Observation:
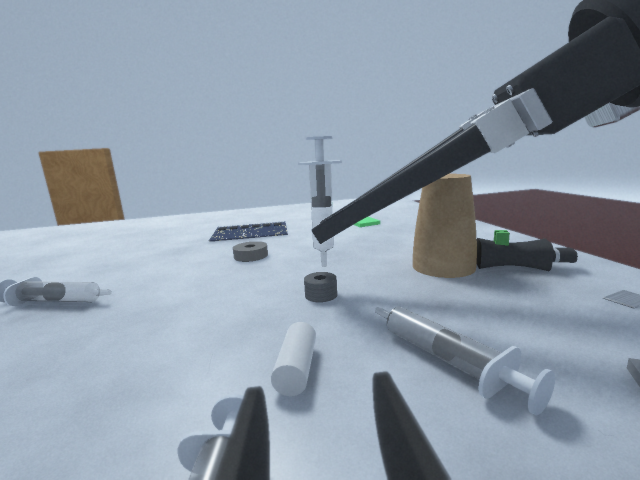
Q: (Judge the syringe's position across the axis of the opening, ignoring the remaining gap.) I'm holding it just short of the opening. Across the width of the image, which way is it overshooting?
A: To the right.

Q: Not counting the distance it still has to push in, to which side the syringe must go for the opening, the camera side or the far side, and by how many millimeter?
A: To the camera side, 7.4 mm.

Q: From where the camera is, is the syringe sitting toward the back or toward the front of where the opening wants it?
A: back

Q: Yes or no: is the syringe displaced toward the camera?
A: No
